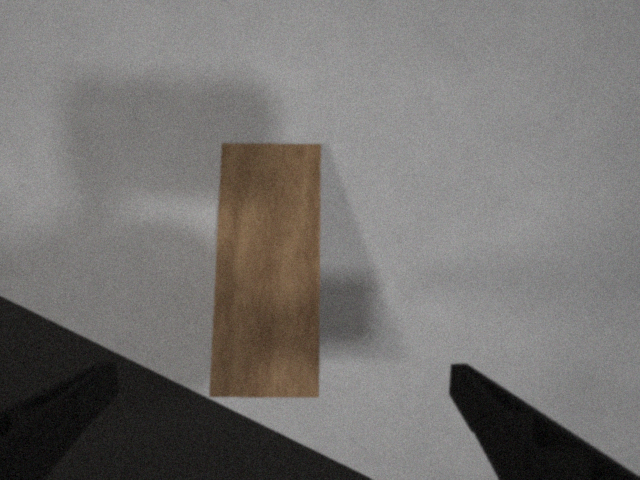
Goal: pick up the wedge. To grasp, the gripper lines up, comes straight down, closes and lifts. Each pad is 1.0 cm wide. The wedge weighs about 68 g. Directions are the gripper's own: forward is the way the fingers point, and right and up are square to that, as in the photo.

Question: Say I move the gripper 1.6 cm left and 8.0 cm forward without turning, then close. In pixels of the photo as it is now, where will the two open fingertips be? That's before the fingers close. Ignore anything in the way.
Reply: [164, 294] and [363, 296]

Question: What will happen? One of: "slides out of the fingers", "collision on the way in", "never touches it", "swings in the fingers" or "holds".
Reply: holds
